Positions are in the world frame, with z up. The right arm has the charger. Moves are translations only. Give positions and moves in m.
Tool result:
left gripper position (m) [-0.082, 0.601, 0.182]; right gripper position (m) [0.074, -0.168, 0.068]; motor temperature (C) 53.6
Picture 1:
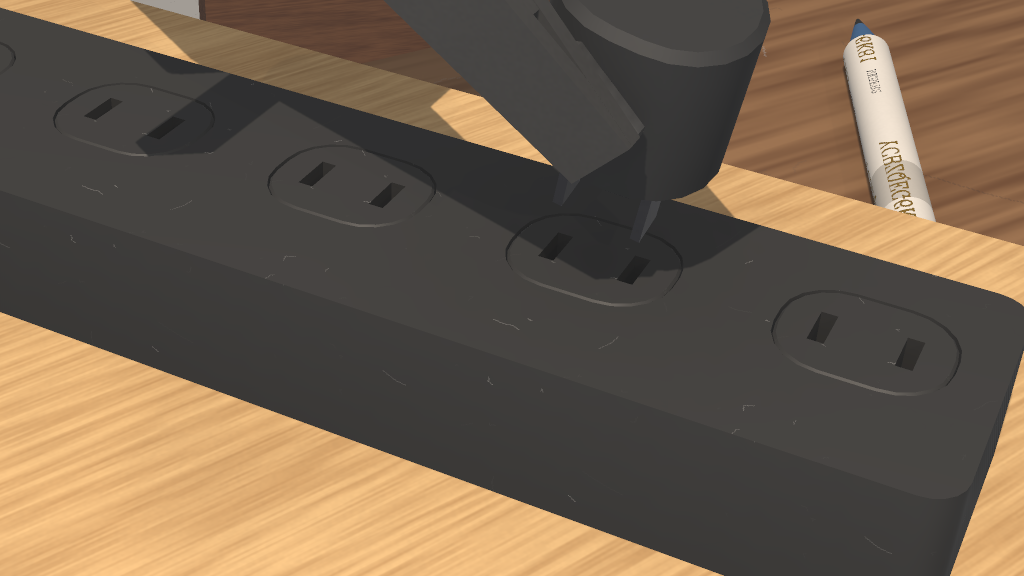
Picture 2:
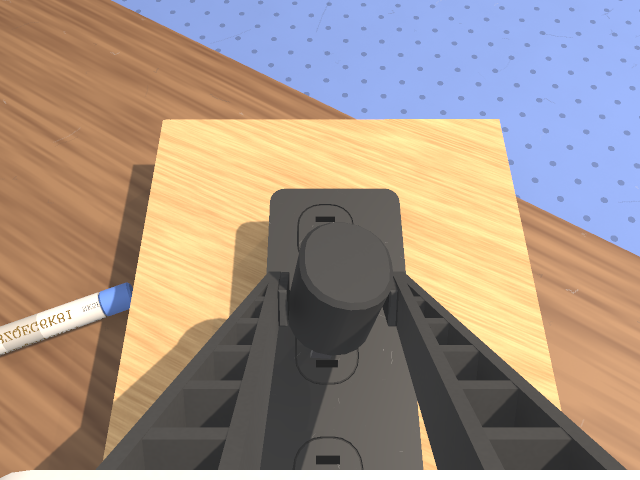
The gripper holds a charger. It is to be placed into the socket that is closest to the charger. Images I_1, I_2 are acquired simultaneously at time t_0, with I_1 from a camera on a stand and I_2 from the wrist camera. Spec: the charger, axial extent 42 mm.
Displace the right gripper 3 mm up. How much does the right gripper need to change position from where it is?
[0.000, 0.000, 0.003]
